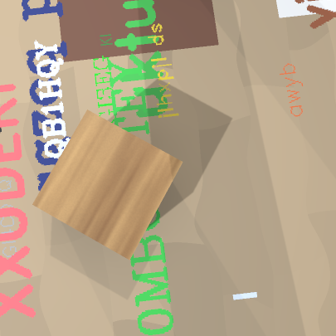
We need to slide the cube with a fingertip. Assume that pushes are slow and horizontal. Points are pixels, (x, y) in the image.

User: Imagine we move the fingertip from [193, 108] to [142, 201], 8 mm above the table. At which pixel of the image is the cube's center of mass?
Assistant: [108, 185]

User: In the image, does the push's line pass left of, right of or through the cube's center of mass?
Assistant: Right of it

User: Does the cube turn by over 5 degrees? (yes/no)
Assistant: yes
